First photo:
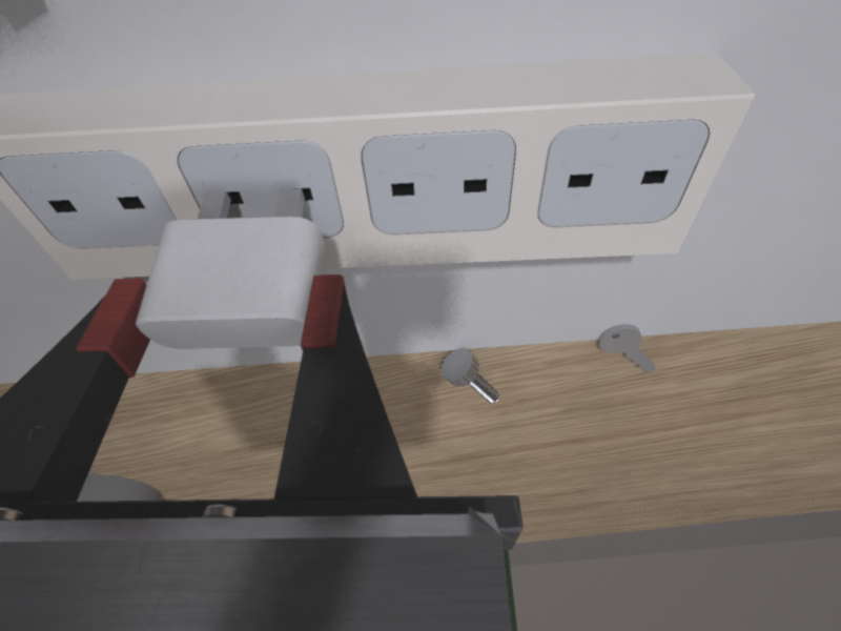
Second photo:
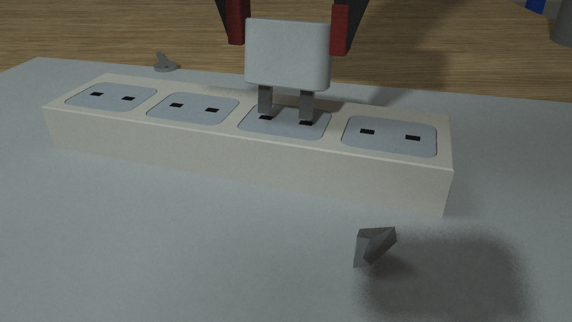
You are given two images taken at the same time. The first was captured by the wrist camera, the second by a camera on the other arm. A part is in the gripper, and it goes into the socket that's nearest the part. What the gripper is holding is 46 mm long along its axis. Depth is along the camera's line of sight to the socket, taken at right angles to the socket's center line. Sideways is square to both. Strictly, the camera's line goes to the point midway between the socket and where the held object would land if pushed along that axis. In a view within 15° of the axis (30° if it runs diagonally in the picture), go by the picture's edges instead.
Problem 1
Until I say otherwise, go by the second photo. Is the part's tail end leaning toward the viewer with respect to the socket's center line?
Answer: no
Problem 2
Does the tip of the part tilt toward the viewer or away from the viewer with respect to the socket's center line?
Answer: toward
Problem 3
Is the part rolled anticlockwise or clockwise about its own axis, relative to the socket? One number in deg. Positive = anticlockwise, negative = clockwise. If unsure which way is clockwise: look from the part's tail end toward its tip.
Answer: -1.9
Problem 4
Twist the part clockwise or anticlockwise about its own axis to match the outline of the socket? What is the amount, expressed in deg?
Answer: anticlockwise, 1.9°
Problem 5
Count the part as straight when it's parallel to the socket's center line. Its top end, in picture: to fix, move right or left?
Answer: left
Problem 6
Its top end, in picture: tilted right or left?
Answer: right
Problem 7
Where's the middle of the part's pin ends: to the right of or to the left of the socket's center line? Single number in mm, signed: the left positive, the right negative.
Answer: 1
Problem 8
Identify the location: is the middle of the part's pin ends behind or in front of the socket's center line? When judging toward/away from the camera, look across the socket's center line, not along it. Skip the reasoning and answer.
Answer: in front
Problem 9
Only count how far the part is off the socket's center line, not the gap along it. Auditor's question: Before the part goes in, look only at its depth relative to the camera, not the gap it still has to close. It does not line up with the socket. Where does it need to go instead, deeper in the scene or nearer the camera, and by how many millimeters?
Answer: Deeper in the scene, 5 mm
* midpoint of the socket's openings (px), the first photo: (265, 196)
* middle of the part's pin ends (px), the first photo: (255, 193)
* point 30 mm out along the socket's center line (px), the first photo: (243, 264)
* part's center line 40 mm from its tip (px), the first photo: (232, 312)
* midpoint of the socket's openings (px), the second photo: (285, 120)
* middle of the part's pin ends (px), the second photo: (284, 116)
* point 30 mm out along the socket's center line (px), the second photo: (285, 64)
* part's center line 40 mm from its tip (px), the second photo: (289, 34)
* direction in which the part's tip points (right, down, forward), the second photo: [-0.06, 0.93, 0.36]
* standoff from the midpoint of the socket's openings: 5 mm
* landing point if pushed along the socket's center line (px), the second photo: (284, 124)
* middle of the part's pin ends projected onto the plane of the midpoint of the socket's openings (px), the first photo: (258, 184)
